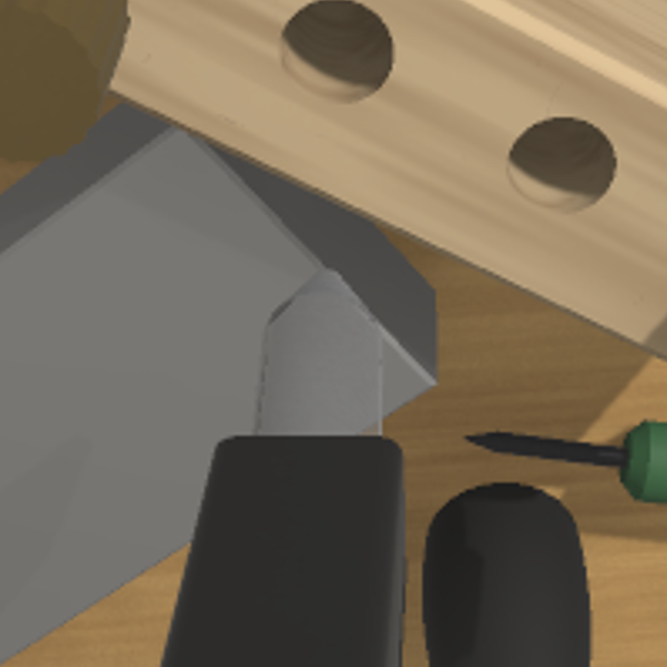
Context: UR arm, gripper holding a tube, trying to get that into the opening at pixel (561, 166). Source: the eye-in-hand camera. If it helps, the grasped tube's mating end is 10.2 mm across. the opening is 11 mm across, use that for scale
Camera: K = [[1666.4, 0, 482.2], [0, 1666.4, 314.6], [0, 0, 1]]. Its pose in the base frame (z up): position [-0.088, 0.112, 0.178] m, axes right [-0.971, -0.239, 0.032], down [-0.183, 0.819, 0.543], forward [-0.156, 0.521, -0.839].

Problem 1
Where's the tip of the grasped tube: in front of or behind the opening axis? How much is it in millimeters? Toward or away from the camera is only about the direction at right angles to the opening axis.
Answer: Behind, 0.2 mm
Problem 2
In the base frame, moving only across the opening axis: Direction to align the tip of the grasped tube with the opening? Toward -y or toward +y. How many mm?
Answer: -y, 6.0 mm
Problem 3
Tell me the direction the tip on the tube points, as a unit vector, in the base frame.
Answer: [0.02, -0.04, -1.00]
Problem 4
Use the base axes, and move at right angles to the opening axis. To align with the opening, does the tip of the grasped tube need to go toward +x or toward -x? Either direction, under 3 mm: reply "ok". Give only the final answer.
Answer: -x
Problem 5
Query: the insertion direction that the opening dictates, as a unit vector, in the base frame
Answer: [0.00, 0.00, -1.00]
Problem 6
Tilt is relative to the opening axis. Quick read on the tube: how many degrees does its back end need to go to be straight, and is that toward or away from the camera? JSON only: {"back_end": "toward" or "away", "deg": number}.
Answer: {"back_end": "toward", "deg": 2.6}
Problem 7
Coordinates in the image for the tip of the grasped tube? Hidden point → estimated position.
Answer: (327, 281)
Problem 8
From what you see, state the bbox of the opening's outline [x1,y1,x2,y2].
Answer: [507, 117, 616, 214]
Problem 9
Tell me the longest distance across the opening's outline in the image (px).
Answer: 110 px
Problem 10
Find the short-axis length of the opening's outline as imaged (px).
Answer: 96 px
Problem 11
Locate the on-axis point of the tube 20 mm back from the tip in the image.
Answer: (318, 422)
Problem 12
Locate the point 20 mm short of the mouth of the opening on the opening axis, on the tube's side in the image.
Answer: (577, 271)
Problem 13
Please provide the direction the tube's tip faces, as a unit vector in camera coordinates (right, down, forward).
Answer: [-0.04, -0.58, 0.81]
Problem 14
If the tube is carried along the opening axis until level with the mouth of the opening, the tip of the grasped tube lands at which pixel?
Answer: (336, 175)
